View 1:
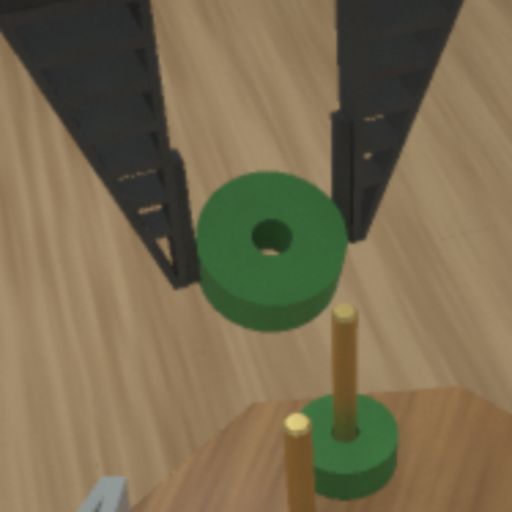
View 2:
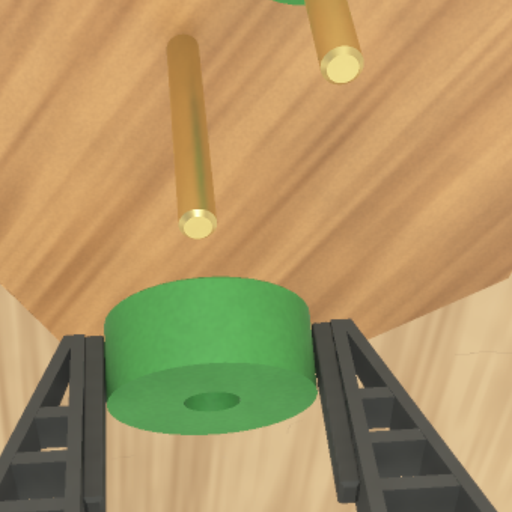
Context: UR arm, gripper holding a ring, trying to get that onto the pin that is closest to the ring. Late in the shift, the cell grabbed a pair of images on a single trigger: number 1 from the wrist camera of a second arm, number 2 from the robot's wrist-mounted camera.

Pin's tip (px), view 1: (296, 422)
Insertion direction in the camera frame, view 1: [0.02, 0.61, 0.79]
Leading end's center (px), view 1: (268, 267)

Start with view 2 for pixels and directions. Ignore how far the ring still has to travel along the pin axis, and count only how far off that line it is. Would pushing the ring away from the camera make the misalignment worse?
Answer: No

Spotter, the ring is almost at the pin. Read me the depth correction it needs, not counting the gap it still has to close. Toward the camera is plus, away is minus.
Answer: -11.4 mm
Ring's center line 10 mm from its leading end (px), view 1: (271, 241)
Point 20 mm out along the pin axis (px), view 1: (292, 355)
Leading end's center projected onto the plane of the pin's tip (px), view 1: (277, 385)
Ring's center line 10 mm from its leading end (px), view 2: (211, 390)
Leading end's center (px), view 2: (206, 321)
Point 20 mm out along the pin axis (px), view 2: (205, 313)
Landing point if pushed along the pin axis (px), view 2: (193, 170)
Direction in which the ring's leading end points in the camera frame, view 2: [-0.06, -0.94, 0.33]
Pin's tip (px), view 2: (198, 227)

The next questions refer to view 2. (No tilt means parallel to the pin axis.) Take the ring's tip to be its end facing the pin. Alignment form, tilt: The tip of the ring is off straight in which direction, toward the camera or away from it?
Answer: The tip is off straight by 22° toward the camera.

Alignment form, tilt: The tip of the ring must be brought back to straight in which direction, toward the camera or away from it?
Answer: The tip must be brought back 22° away from the camera.

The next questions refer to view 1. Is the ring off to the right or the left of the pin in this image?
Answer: The left
